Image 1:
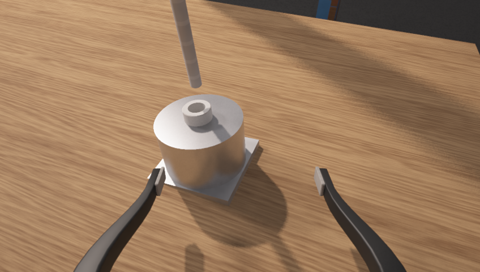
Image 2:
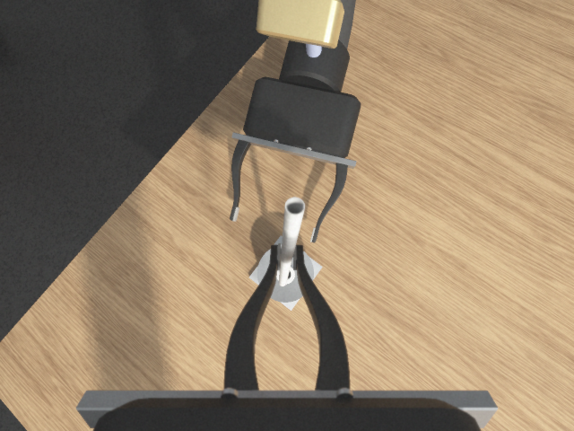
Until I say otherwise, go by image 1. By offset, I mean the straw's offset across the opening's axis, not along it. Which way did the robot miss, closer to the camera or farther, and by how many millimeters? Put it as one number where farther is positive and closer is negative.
+7 mm

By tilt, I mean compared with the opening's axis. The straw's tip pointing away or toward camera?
away

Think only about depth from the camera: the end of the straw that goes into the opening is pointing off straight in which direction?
Away from the camera

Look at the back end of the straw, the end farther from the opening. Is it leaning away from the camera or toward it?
Toward it

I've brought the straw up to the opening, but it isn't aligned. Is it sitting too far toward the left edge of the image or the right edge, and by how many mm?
The right edge, 2 mm

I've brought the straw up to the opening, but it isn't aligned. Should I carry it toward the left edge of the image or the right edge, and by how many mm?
The left edge, 2 mm

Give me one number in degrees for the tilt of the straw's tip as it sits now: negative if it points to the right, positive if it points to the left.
-2°

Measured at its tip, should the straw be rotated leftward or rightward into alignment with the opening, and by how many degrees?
Leftward, 2°

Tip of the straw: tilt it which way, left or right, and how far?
2° to the left
